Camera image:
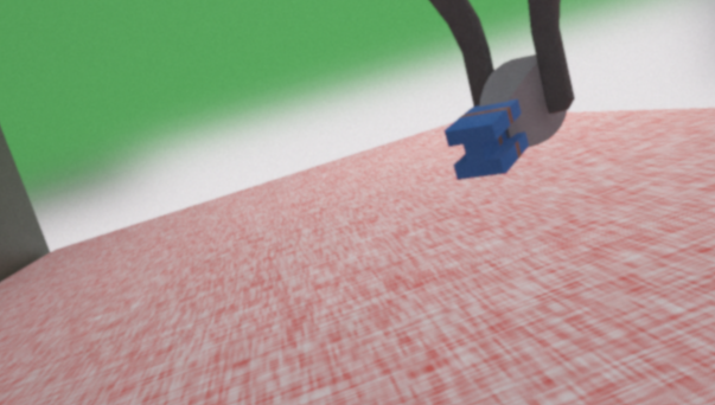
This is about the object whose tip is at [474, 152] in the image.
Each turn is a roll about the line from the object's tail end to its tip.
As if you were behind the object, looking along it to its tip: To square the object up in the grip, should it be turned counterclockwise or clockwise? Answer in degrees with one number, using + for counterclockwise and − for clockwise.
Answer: -5
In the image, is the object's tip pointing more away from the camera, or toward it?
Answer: toward
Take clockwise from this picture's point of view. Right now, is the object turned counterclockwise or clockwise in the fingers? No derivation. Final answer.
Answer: clockwise
